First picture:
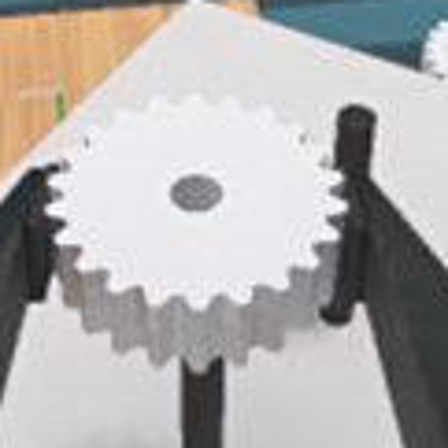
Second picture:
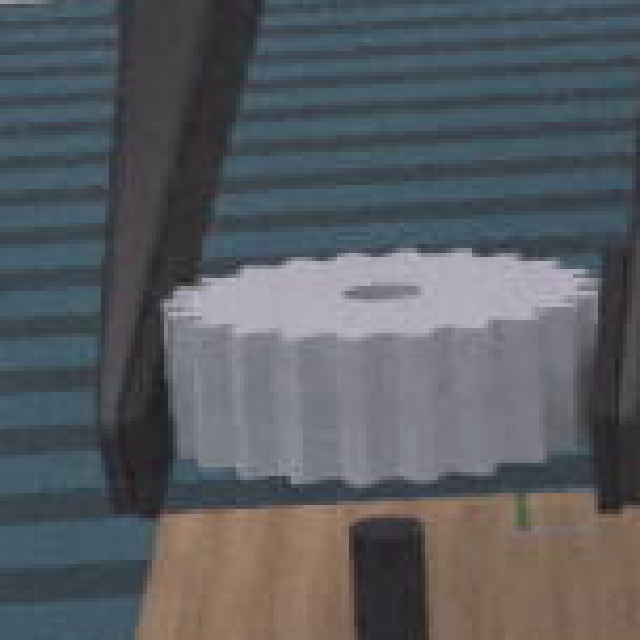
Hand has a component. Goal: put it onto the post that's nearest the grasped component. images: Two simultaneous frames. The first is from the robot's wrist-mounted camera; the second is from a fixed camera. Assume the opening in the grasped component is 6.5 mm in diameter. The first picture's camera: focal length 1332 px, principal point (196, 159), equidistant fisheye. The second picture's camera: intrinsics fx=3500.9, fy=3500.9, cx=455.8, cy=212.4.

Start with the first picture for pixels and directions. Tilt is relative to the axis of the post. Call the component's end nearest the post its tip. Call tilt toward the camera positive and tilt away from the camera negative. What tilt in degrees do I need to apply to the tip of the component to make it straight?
+3.3°

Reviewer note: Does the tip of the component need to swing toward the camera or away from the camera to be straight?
The tip needs to swing 3.3° toward the camera.

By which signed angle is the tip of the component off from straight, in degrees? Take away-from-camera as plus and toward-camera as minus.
+3.3°

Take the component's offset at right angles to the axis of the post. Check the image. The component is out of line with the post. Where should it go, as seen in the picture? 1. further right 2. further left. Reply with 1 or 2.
1

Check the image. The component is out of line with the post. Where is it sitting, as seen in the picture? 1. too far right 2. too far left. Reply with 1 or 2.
2

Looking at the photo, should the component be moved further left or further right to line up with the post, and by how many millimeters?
Further right, 0.9 mm

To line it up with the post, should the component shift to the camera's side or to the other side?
the camera's side
